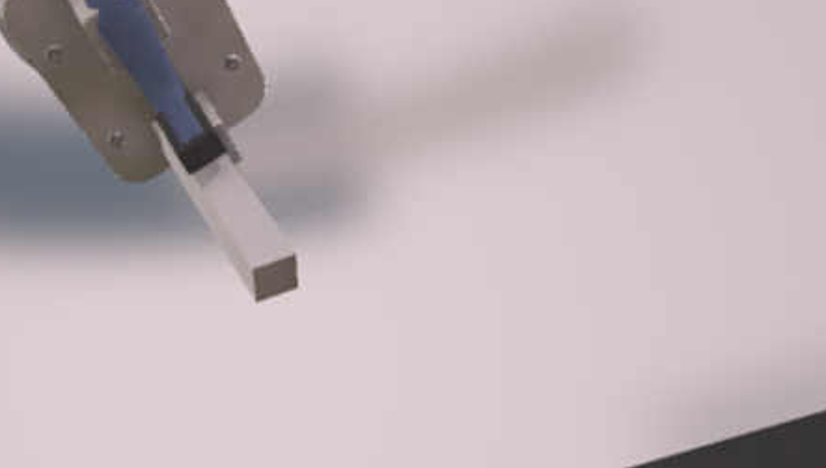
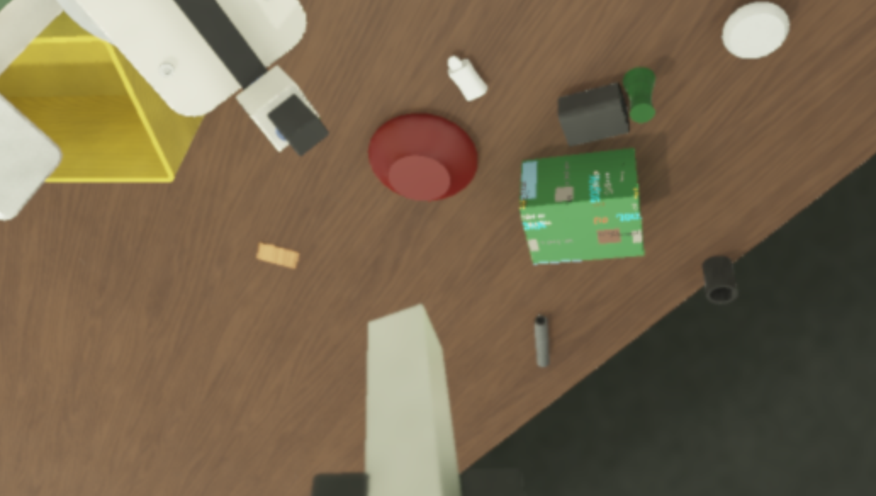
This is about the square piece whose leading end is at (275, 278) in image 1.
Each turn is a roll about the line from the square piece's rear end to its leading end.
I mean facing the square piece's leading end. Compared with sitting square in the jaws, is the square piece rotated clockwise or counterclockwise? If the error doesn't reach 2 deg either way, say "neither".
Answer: Clockwise
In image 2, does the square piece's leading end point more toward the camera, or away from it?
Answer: Away
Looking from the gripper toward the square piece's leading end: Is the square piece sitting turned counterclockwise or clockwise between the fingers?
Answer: Counterclockwise
